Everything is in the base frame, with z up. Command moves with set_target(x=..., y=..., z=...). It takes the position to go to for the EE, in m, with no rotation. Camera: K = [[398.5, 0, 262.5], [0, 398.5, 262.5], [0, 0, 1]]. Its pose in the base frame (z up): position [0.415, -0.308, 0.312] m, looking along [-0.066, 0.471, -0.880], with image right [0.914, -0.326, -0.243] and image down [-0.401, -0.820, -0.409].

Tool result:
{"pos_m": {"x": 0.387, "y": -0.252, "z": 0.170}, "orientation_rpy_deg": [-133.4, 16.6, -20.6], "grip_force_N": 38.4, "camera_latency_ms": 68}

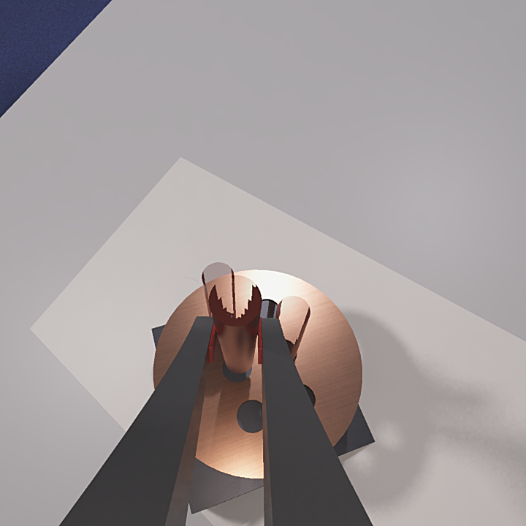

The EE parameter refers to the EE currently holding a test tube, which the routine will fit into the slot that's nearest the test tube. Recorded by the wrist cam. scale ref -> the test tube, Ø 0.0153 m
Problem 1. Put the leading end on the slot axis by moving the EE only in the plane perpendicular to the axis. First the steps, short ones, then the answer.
Now at {"x": 0.387, "y": -0.252, "z": 0.170}
Move by {"x": -0.001, "y": 0.000, "z": 0.000}
x: 0.387 - 0.001 = 0.386
y: -0.252 + 0.000 = -0.252
z: 0.170 + 0.000 = 0.170
Answer: set_target(x=0.386, y=-0.252, z=0.170)
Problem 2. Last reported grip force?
38.4 N
